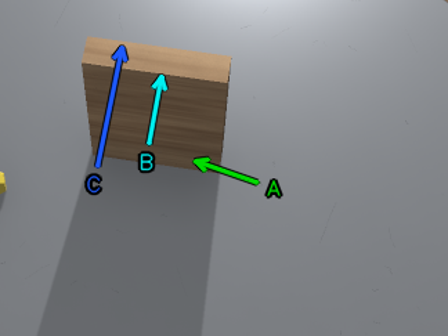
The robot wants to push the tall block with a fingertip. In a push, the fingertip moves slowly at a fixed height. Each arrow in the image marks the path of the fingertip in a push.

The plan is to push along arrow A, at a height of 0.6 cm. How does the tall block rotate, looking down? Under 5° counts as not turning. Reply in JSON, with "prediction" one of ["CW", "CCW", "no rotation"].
{"prediction": "no rotation"}
